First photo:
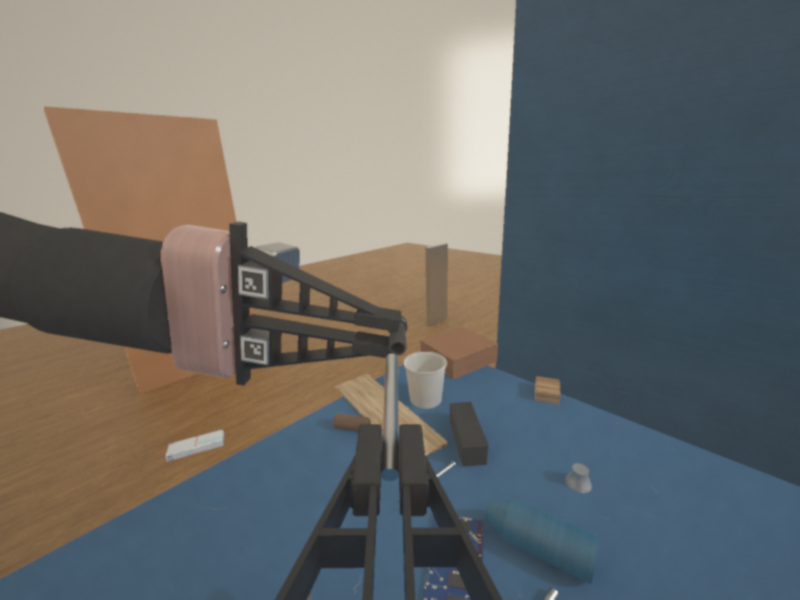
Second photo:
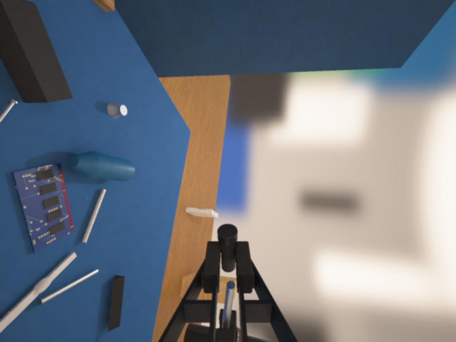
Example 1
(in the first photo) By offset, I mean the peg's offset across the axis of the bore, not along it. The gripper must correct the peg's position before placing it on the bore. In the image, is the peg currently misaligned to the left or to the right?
To the left

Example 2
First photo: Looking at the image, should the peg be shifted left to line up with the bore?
No

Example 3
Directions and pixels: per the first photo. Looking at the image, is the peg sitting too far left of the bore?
Yes

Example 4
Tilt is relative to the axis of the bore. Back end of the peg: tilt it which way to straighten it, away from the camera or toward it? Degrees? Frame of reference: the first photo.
Toward the camera, 5°

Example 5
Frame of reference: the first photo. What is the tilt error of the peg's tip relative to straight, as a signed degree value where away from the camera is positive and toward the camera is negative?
-5°

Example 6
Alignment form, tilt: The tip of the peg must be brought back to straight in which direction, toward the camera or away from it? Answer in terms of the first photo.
The tip must be brought back 5° away from the camera.

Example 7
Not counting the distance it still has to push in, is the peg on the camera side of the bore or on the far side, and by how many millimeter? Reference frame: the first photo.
On the camera side, 2.0 mm.

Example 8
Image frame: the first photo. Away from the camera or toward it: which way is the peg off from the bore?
toward
